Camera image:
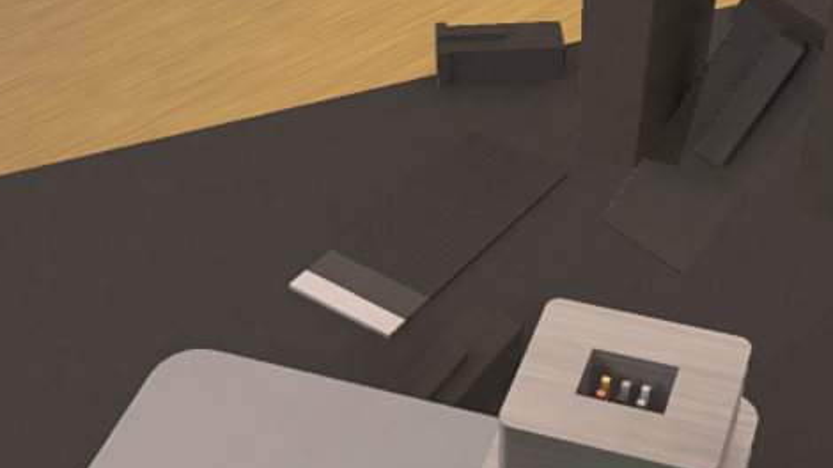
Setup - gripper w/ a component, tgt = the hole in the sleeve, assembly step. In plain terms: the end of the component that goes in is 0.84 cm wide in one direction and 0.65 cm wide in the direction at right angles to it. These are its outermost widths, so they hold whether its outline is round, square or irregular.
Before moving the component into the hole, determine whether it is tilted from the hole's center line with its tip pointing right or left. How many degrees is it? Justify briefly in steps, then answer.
Tip at (647, 236)
20 mm back along its center line: (783, 47)
If it were straight, that would be at (671, 39)
The difference has a component of 114.5 px right
At about 12.82 px/mm, that's 114.5 / 12.82 = 8.9 mm
Its top leans asin(8.9 / 20) = 26° that way, so its tip points left
Answer: 26° left
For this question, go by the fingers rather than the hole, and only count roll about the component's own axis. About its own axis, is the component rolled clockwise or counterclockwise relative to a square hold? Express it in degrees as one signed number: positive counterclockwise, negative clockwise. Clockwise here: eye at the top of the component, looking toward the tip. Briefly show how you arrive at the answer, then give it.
Across its tip, its midline runs from (607, 209) to (688, 263)
Square in the fingers, that would run from (609, 208) to (686, 265)
So it's rolled about 7° counterclockwise
Answer: +7
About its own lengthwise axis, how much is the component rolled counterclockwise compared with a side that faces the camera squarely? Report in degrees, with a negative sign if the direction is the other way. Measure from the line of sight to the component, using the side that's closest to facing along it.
+3
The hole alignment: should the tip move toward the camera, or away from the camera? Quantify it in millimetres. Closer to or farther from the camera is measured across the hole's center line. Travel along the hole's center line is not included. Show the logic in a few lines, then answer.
Tip at (647, 236), hole at (627, 380)
Gap along the axis ≈ 19.5 mm
Pushed straight in, it lands at (629, 392)
Its miss has a component of 11.5 px toward the camera
Scale that way ≈ 7.27 px/mm
Offset = 11.5 / 7.27 = 1.6 mm
Answer: 1.6 mm away
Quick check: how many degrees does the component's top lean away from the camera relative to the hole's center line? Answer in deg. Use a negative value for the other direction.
+14
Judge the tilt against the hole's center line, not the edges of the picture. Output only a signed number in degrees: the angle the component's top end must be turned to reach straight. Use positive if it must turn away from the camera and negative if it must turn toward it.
-14
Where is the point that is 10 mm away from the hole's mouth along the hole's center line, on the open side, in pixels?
(636, 304)
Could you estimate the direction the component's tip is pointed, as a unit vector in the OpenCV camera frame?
[-0.45, 0.71, 0.54]
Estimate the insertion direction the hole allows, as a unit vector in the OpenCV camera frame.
[0.04, 0.70, 0.71]
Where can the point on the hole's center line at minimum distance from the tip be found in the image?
(645, 224)
